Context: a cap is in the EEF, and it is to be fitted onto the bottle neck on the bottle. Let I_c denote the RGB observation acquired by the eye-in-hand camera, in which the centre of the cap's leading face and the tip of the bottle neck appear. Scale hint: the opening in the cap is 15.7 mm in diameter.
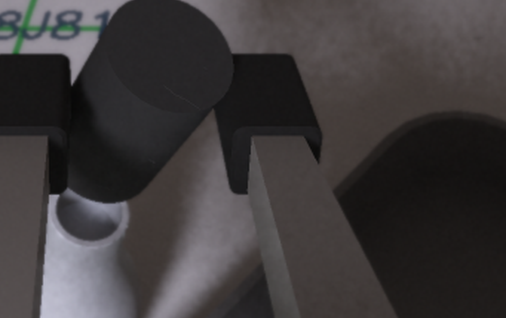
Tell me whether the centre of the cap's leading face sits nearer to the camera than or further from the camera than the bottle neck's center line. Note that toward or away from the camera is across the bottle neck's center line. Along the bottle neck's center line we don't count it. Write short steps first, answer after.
Leading end at [101, 149], bottle neck at [89, 210]
Gap along the axis ≈ 27.8 mm
Pushed straight on, it lands at [81, 229]
Its miss has a component of 21.0 px nearer to the camera
Scale that way ≈ 4.92 px/mm
Offset = 21.0 / 4.92 = 4.3 mm
Final answer: Nearer

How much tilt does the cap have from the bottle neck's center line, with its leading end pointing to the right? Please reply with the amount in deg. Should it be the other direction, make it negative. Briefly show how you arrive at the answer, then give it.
Leading end at [101, 149]
30 mm back along its center line: [169, 52]
If it were straight, that would be at [130, 34]
The difference has a component of 42.7 px to the right
At about 7.44 px/mm, that's 42.7 / 7.44 = 5.7 mm
Its back end leans asin(5.7 / 30) = 11° that way, so its leading end points to the left
Final answer: -11
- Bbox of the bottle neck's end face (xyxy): [48, 174, 129, 248]
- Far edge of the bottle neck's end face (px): [98, 175]
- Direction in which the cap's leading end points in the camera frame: [-0.31, 0.52, 0.80]
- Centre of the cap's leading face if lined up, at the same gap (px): [110, 129]
